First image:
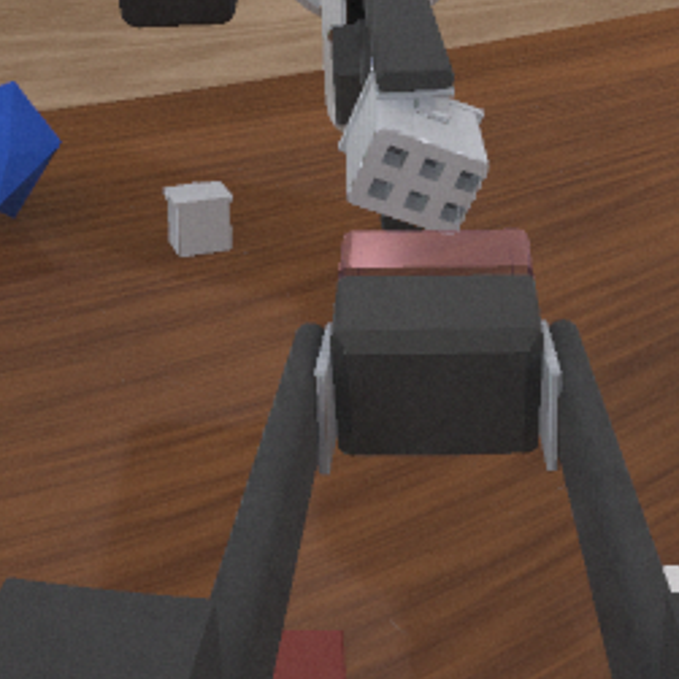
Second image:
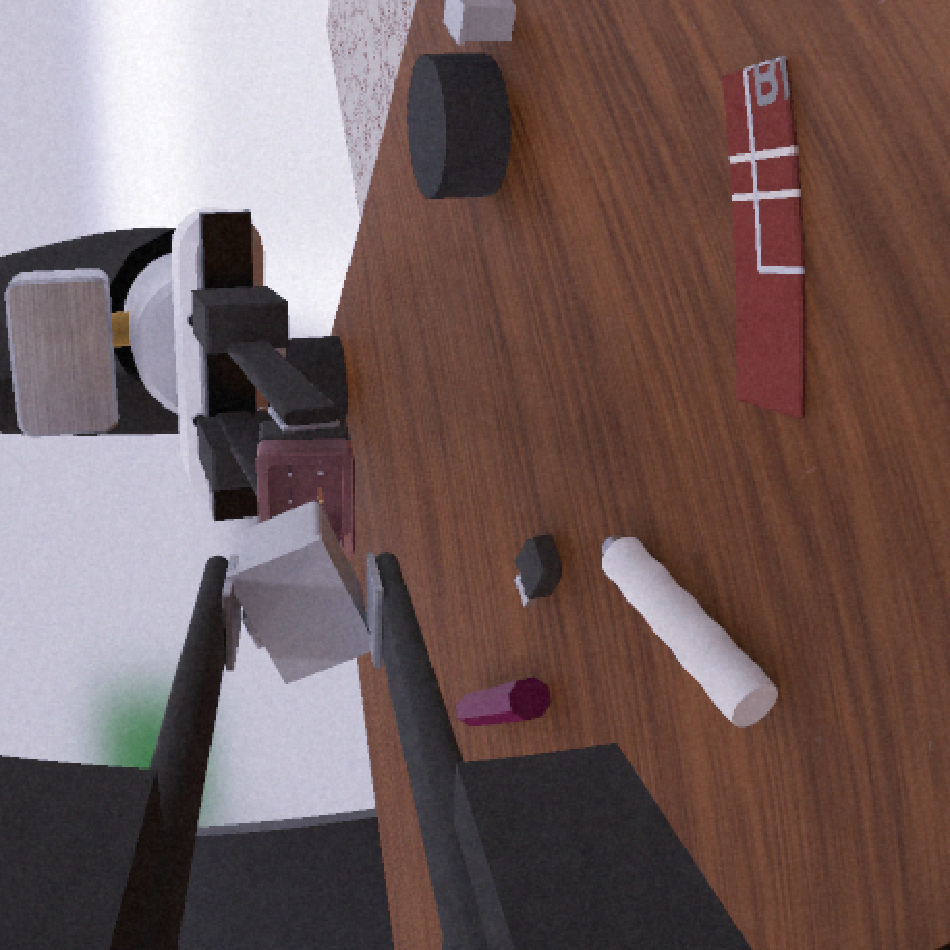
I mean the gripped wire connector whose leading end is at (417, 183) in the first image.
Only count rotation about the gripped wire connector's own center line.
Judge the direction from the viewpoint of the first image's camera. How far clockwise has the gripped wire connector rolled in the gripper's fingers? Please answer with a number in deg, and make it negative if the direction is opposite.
24
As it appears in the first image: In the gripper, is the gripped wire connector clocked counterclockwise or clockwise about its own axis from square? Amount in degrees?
Clockwise, 24°
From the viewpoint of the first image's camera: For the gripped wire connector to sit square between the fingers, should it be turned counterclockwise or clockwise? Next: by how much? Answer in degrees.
Counterclockwise, 24°
